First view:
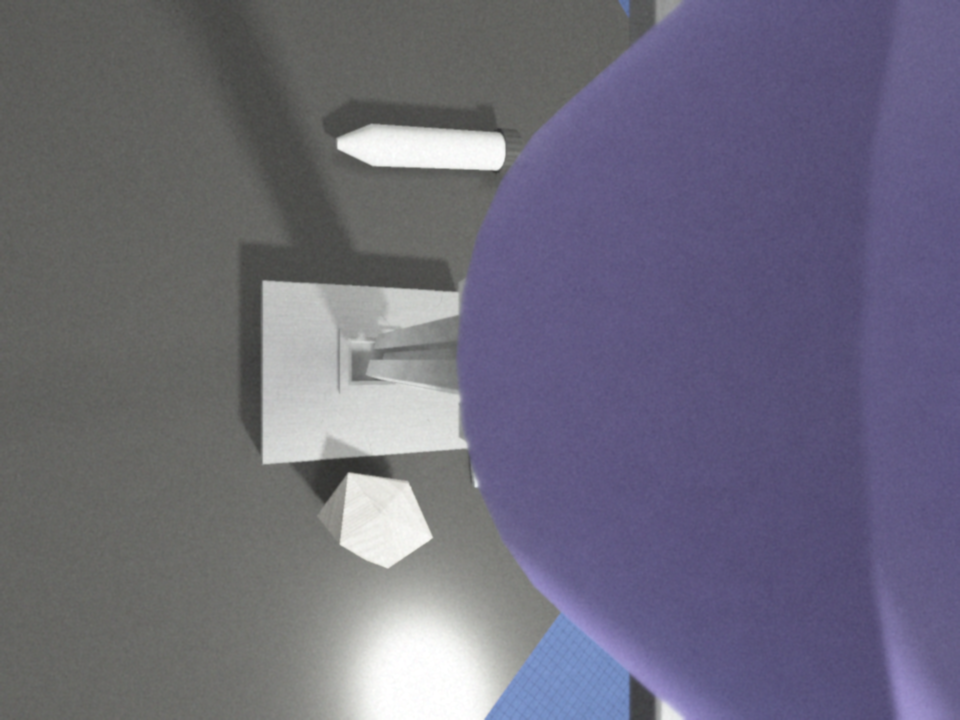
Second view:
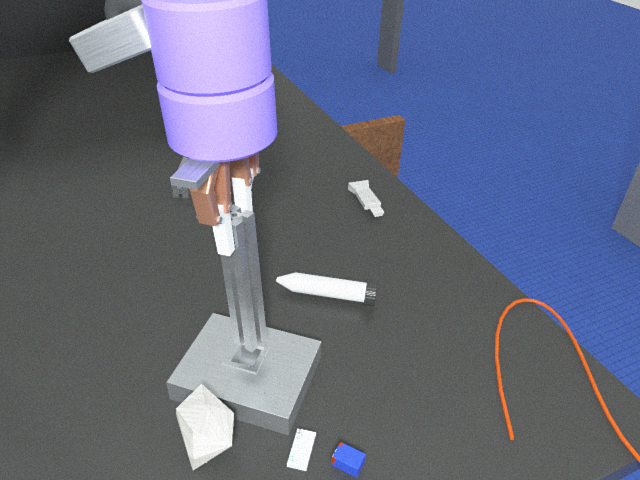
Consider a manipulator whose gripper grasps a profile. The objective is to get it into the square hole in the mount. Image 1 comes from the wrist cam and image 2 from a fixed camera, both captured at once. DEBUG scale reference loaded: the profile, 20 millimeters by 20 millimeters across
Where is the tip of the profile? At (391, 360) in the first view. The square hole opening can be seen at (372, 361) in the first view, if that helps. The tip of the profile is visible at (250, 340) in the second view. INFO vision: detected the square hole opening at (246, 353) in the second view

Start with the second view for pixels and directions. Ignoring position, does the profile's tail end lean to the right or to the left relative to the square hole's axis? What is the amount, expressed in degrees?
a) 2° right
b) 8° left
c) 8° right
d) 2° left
d
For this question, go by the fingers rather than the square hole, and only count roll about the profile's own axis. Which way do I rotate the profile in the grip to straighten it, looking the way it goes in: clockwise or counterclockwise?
counterclockwise
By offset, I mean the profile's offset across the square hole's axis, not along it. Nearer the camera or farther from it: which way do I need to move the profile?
Farther from it.
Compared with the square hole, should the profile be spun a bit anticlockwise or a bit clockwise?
anticlockwise
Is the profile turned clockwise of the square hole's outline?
Yes.
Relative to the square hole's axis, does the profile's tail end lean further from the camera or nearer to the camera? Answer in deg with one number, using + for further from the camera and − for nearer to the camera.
0
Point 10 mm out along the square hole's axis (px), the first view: (377, 360)
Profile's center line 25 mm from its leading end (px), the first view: (404, 360)
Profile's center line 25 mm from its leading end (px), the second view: (248, 319)
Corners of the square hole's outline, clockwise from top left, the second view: (240, 342), (261, 348), (252, 365), (230, 359)
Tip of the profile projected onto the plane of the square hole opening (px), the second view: (251, 355)
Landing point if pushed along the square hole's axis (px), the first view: (382, 361)
